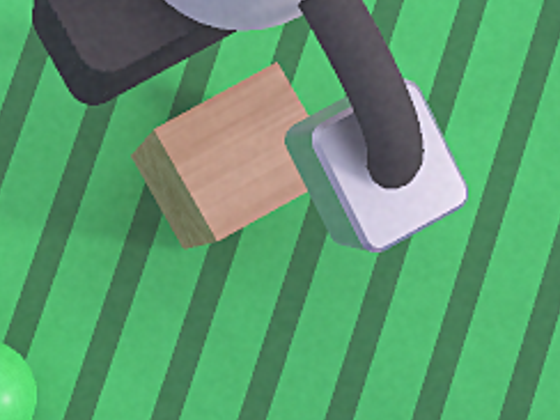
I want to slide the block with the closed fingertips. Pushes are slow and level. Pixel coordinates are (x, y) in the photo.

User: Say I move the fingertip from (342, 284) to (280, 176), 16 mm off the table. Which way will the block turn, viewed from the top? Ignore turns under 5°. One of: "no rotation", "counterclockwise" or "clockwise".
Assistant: counterclockwise
